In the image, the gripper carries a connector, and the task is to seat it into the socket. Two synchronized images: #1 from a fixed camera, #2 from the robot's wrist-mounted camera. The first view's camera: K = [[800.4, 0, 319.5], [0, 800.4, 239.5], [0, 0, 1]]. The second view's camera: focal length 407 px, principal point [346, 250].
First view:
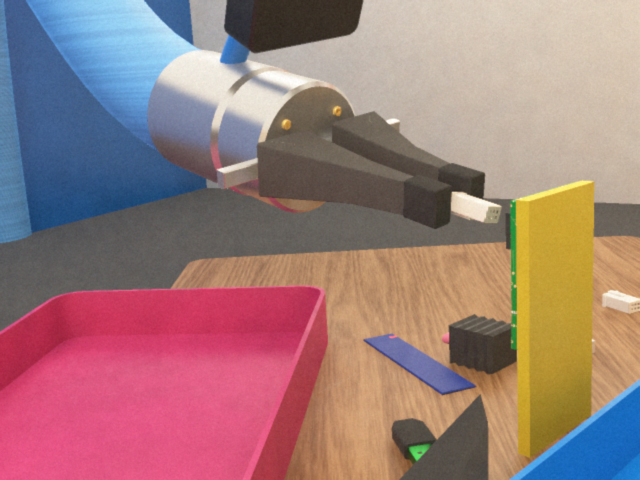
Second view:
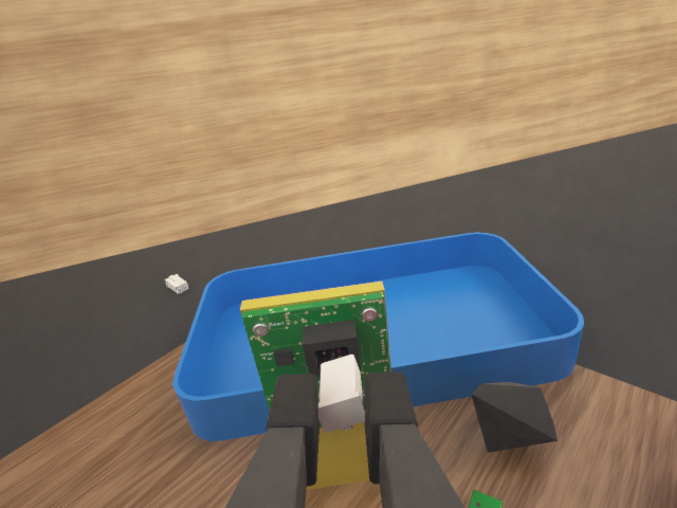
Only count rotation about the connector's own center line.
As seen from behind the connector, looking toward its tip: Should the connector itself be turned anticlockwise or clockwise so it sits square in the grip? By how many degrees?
17.8 degrees clockwise
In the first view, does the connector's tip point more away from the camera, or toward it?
toward
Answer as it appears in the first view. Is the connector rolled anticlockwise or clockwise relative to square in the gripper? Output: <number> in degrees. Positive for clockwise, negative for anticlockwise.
17.8
